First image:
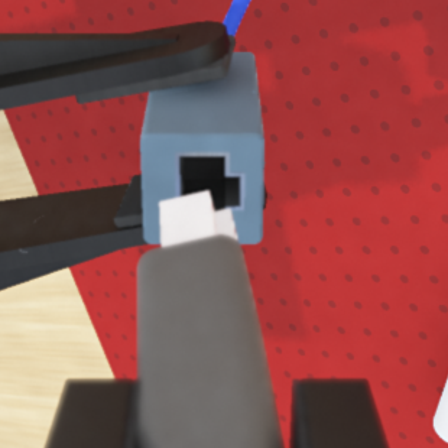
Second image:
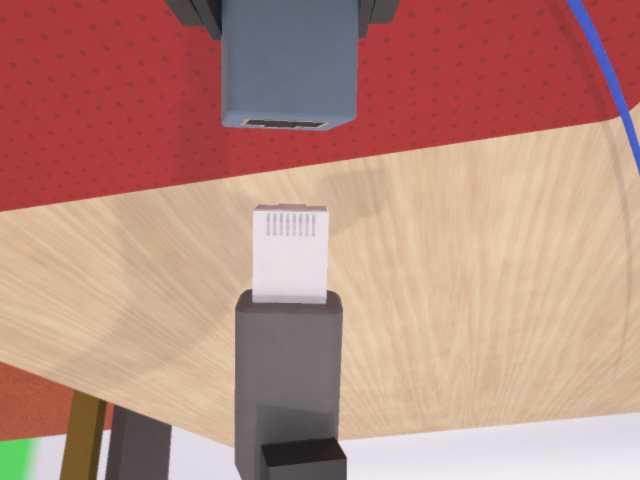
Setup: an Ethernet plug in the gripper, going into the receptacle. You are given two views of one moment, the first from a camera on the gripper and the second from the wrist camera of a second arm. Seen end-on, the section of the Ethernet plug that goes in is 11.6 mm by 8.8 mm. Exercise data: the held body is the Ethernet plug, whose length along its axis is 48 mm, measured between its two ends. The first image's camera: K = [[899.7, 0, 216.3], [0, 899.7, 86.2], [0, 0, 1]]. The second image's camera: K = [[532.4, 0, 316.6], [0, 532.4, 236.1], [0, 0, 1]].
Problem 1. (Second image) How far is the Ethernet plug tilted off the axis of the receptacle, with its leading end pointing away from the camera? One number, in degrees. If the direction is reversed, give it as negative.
-4
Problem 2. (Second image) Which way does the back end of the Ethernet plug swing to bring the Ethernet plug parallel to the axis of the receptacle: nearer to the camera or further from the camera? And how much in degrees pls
nearer, 4°
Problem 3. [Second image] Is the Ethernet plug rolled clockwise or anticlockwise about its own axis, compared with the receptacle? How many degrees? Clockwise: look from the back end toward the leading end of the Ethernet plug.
anticlockwise, 12°
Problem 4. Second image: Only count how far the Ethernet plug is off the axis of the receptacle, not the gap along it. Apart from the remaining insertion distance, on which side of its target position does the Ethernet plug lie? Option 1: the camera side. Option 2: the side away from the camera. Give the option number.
1
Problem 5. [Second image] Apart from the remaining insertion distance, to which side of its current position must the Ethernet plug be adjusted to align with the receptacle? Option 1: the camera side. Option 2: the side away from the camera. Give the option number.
2
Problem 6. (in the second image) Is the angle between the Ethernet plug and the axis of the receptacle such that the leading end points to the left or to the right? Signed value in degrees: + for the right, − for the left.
1
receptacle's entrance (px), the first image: (202, 191)
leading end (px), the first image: (193, 232)
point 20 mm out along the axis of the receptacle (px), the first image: (200, 267)
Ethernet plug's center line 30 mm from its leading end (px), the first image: (209, 384)
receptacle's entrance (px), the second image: (284, 123)
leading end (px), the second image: (291, 207)
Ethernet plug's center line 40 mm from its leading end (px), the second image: (287, 438)
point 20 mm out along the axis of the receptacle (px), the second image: (283, 248)
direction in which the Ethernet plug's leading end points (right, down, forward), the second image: [0.03, -0.98, -0.17]
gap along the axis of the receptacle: 13.3 mm
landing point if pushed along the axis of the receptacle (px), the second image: (292, 122)
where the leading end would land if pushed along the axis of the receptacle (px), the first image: (195, 185)
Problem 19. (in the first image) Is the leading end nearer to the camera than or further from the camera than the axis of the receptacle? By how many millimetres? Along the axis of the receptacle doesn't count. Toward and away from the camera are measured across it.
nearer, 1.1 mm
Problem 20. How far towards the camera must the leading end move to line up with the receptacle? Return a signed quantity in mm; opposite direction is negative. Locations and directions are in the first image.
-1.1
